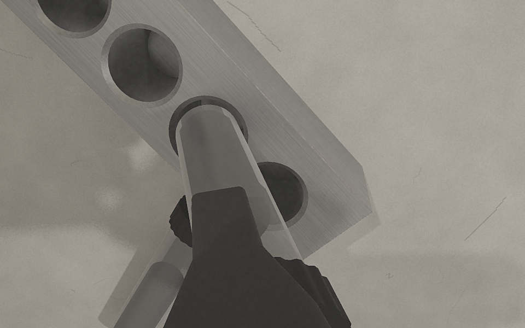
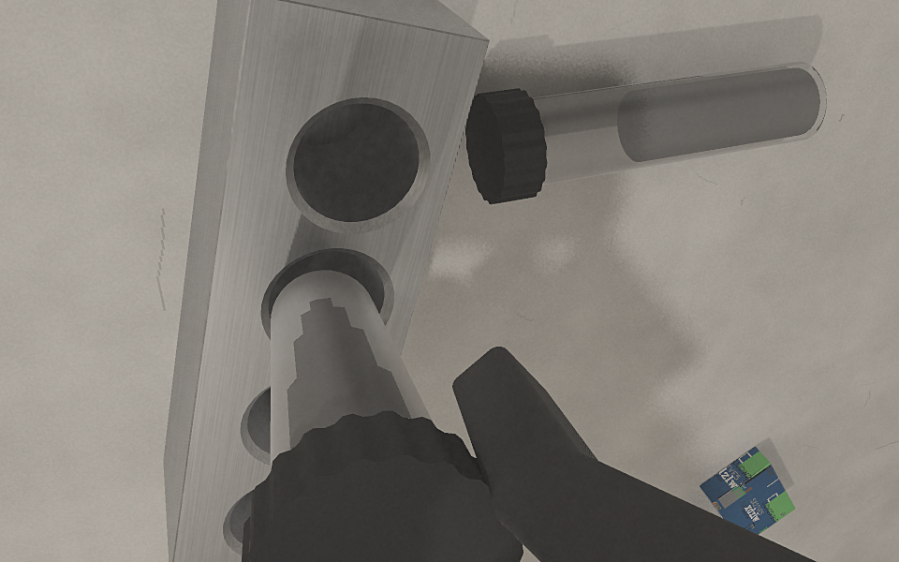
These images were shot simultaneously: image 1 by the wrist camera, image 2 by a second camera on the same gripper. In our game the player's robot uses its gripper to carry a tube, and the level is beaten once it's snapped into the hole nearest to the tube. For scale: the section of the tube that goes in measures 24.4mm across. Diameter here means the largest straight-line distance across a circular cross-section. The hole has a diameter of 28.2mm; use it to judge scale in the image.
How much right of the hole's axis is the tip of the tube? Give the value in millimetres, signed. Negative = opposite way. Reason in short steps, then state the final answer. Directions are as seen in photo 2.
Tip at (323, 320), hole at (329, 306)
Gap along the axis ≈ 4.0 mm
Pushed straight in, it lands at (320, 310)
Its miss has a component of 9.6 px left
Scale that way ≈ 4.25 px/mm
Offset = 9.6 / 4.25 = 2.3 mm
Answer: -2.3
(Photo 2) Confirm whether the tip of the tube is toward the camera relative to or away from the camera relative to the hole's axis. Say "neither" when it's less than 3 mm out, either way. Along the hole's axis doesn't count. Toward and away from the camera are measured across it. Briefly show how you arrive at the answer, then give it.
Photo 2: tip at (323, 320), hole at (329, 306)
Photo 1: tip at (207, 133), hole at (208, 135)
Let g be the gap along the axis, d the offset away from photo 2's camera, and s the offset to the right in photo 2
s ≈ -2.3 mm
In photo 2 it looks 2.5 mm out along the axis: 0.59 g + 0.81 d + 0.01 s = 2.5
In photo 1 it looks -0.6 mm across the axis (right is positive): -0.97 d + 0.24 s = -0.6
Solving: g = 4.2 mm, d = 0.0 mm
Answer: neither
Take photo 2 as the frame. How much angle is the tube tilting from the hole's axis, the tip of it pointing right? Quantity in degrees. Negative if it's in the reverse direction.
1
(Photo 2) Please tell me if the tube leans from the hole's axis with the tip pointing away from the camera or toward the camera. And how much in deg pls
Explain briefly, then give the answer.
Tip at (323, 320)
50 mm back along its center line: (342, 397)
If it were straight, that would be at (378, 473)
The difference has a component of 70.2 px toward the camera
At about 3.96 px/mm, that's 70.2 / 3.96 = 17.7 mm
Its back end leans asin(17.7 / 50) = 21° that way, so its tip points away from the camera
Answer: Away, 21°
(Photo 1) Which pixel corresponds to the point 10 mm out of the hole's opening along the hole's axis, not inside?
(202, 143)
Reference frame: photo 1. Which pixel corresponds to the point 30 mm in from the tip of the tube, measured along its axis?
(219, 170)
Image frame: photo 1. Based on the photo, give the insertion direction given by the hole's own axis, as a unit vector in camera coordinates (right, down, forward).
[0.11, -0.39, 0.92]
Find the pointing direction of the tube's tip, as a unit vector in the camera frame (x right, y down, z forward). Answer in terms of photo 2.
[-0.22, -0.22, 0.95]
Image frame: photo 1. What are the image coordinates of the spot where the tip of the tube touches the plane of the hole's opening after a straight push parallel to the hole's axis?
(209, 130)
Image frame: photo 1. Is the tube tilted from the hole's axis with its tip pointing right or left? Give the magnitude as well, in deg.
Left, 20°
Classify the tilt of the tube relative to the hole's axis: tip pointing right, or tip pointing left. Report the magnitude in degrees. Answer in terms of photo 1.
Left, 20°
